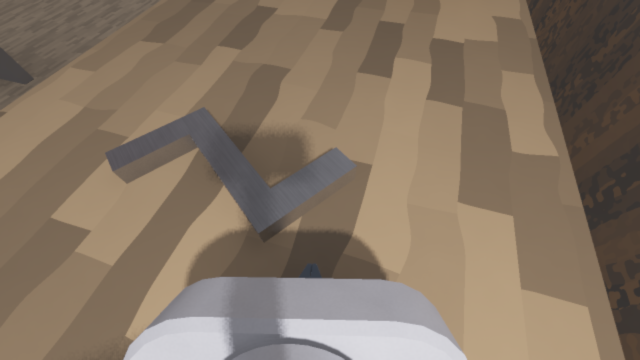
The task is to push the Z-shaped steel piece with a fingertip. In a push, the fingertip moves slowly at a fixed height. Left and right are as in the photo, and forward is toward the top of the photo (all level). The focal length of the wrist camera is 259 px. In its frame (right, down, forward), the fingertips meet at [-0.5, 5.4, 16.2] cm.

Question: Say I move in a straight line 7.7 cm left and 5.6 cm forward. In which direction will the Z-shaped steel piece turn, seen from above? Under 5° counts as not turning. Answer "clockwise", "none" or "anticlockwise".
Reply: clockwise

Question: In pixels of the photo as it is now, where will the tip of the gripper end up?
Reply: [211, 191]
